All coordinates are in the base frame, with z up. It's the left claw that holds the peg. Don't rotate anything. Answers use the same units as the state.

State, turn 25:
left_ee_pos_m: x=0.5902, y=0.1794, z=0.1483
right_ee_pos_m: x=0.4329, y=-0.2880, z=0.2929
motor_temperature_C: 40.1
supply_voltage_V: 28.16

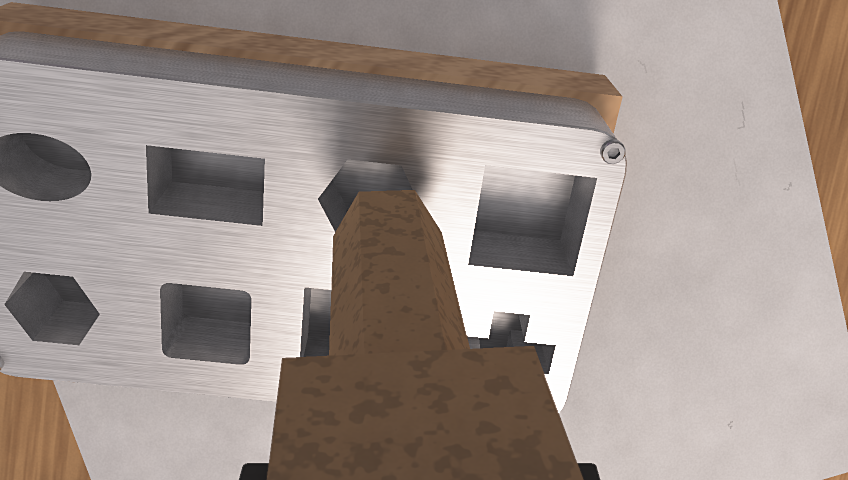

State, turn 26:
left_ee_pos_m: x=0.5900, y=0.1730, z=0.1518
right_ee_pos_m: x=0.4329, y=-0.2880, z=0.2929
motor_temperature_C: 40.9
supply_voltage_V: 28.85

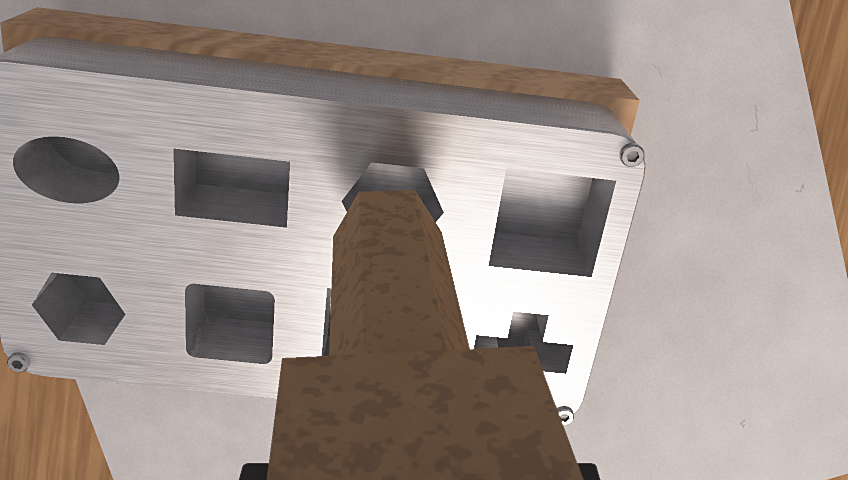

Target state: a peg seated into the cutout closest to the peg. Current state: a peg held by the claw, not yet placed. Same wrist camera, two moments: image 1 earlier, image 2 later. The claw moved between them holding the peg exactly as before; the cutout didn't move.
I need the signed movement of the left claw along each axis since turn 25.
x=-0.0002, y=-0.0064, z=0.0035
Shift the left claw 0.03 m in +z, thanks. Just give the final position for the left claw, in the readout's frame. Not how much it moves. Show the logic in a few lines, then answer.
Now at x=0.5900, y=0.1730, z=0.1518
Move by x=0.0000, y=0.0000, z=0.0300
x: 0.5900 + 0.0000 = 0.5900
y: 0.1730 + 0.0000 = 0.1730
z: 0.1518 + 0.0300 = 0.1818
Final answer: x=0.5900, y=0.1730, z=0.1818
